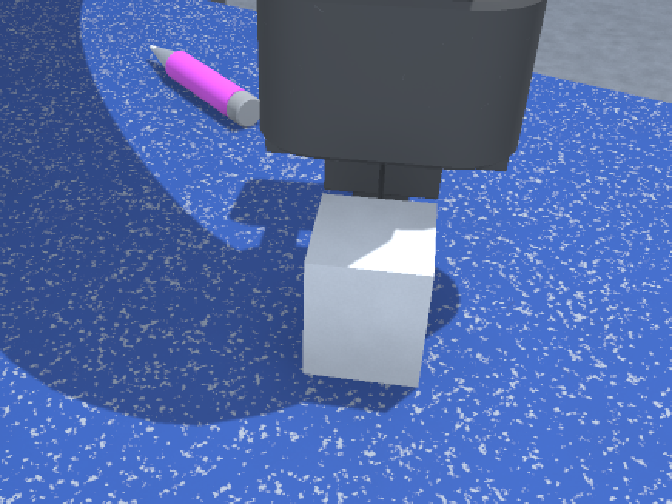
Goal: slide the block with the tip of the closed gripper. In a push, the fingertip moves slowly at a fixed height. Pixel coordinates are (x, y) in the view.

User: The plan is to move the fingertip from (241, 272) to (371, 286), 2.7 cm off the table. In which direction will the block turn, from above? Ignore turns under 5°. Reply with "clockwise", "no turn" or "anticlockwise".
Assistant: no turn
